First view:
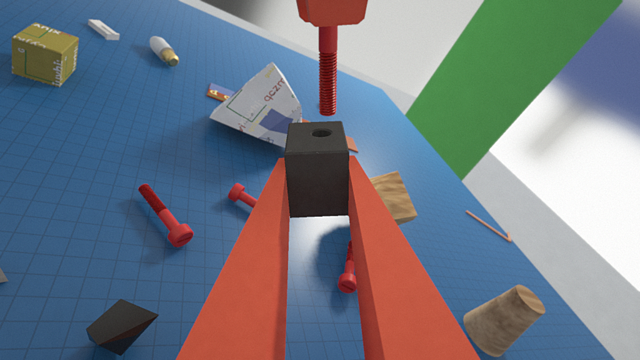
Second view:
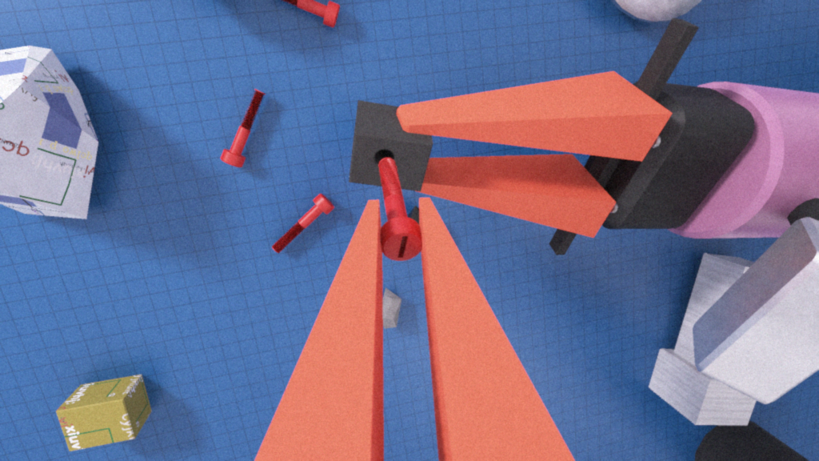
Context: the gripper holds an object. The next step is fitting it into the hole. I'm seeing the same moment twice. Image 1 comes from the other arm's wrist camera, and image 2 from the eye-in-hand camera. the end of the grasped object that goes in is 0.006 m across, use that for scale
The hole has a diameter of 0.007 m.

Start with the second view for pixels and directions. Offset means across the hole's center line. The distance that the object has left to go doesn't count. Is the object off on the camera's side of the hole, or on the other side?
the camera's side
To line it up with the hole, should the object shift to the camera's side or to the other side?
the other side
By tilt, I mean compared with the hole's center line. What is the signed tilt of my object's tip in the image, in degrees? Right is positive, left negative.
-5°
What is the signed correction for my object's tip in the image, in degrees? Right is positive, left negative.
5°
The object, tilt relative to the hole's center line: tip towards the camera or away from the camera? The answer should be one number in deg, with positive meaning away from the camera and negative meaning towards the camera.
0
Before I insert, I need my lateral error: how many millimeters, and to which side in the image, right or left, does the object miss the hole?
0.9 mm, right
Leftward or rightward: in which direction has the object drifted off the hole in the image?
Rightward
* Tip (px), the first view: (327, 112)
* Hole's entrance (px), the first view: (321, 132)
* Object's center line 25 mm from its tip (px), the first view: (328, 35)
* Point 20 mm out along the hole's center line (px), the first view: (319, 75)
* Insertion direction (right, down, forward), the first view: [0.03, 0.86, 0.51]
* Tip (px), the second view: (387, 164)
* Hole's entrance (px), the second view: (384, 158)
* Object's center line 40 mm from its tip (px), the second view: (402, 244)
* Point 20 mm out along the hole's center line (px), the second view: (384, 192)
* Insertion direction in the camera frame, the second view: [-0.05, -0.66, 0.75]
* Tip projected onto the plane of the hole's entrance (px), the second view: (387, 153)
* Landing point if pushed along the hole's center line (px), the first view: (328, 132)
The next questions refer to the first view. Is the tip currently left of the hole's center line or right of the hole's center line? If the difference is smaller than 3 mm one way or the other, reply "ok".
ok
